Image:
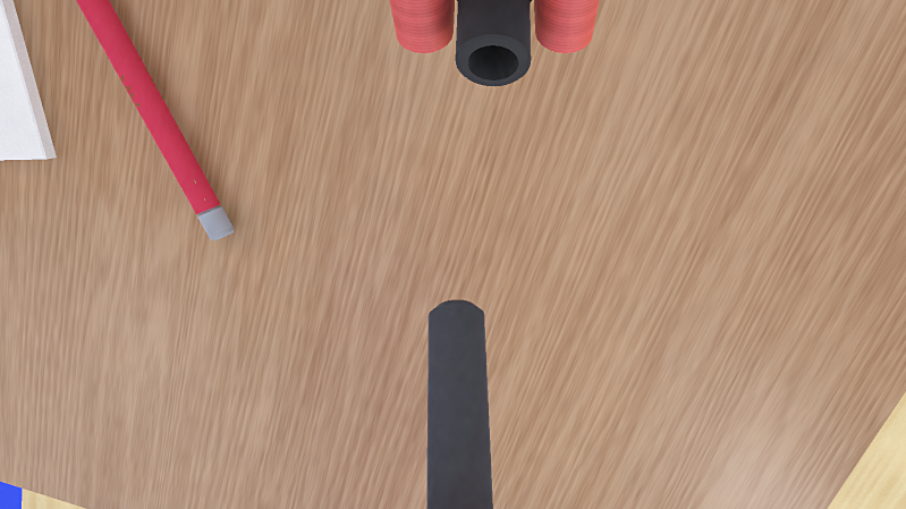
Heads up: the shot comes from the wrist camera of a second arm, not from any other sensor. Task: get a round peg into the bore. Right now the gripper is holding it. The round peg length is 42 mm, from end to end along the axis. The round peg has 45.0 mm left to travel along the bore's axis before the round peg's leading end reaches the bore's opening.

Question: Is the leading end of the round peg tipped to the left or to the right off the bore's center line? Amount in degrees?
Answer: 3° left
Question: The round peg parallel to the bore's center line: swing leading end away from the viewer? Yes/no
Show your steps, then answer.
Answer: If it were straight, the round peg would be seen about 74° from end-on
It's seen about 65° from end-on
Its rear end leans 74 - 65 = 9° toward the viewer, so its leading end points away from the viewer
Final answer: No
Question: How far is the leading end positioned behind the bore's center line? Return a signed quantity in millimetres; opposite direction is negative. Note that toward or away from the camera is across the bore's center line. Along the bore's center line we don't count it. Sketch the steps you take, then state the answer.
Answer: Leading end at (456, 308), bore at (493, 63)
Gap along the axis ≈ 45.0 mm
Pushed straight in, it lands at (465, 52)
Its miss has a component of 10.6 px toward the viewer
Scale that way ≈ 4.0 px/mm
Offset = 10.6 / 4.0 = 2.6 mm
Final answer: -2.6
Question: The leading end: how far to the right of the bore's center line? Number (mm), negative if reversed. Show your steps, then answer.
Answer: Leading end at (456, 308), bore at (493, 63)
Gap along the axis ≈ 45.0 mm
Pushed straight in, it lands at (465, 52)
Its miss has a component of 28.1 px to the left
Scale that way ≈ 5.81 px/mm
Offset = 28.1 / 5.81 = 4.8 mm
Final answer: -4.8
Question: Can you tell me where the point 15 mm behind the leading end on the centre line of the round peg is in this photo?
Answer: (458, 414)
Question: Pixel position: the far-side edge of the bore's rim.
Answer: (492, 80)
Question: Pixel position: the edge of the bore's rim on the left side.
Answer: (467, 62)
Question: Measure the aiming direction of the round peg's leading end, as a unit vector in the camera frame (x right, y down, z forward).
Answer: [-0.05, -0.87, 0.49]
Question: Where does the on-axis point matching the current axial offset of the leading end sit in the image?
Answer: (489, 313)
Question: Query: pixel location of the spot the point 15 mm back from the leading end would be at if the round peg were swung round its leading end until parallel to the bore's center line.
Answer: (452, 417)
